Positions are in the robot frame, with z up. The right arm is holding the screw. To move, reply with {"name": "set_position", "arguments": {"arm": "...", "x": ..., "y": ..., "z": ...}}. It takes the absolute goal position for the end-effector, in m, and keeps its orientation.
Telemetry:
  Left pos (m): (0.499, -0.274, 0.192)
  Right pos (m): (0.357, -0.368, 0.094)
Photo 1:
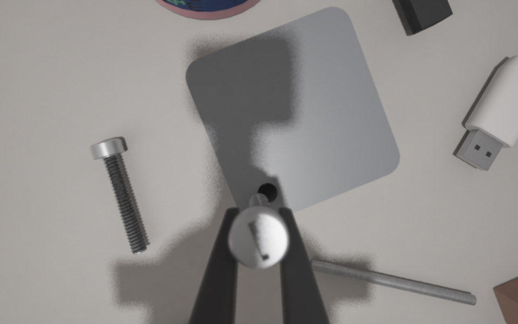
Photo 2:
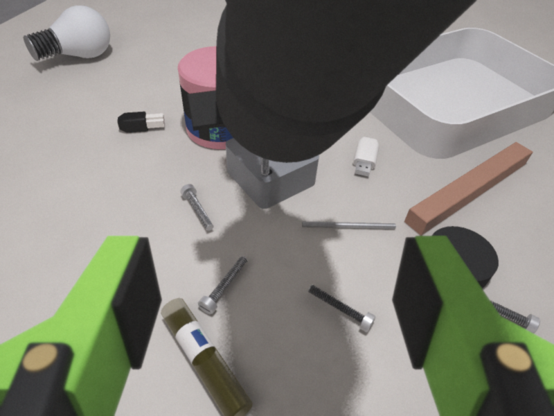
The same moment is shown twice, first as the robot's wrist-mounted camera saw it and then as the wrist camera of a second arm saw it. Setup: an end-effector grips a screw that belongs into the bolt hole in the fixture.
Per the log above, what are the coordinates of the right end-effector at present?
(0.357, -0.368, 0.094)
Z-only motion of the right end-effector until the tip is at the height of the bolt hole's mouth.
{"name": "set_position", "arguments": {"arm": "right", "x": 0.357, "y": -0.368, "z": 0.092}}
